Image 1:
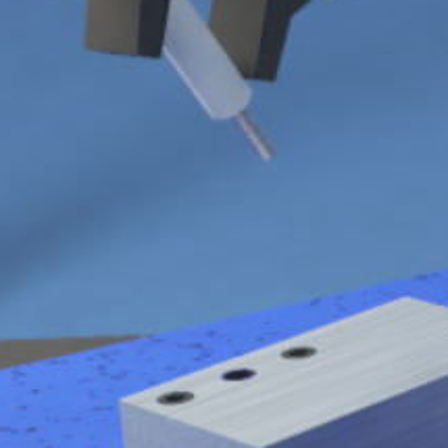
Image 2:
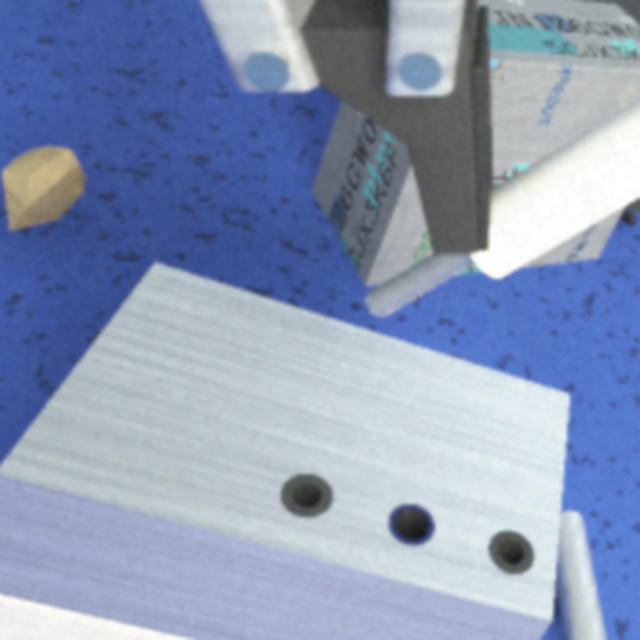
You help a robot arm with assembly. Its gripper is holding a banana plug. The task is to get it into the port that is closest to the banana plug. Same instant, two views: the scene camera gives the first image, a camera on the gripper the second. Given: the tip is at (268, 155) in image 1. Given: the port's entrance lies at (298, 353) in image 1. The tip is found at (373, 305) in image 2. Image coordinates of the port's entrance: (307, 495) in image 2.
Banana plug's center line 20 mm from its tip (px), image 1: (226, 95)
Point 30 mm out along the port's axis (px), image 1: (286, 226)
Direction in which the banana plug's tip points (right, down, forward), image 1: [0.43, 0.71, 0.56]
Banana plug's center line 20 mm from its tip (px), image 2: (494, 234)
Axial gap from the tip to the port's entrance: 45.8 mm
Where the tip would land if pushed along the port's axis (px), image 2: (289, 520)
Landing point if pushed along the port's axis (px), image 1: (288, 347)
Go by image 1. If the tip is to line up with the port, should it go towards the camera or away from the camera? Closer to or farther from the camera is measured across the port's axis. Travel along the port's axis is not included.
Towards
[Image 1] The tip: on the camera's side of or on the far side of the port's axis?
Far side
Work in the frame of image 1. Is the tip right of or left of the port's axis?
Left
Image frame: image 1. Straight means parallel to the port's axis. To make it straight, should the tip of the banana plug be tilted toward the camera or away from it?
The tip should be tilted 25° toward the camera.
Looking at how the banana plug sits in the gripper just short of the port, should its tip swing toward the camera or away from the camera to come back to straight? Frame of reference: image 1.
Its tip should swing 25° toward the camera.
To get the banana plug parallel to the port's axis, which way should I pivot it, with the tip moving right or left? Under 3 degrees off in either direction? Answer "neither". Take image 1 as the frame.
Left
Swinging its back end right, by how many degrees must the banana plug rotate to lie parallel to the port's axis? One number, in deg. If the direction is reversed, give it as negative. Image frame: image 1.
24
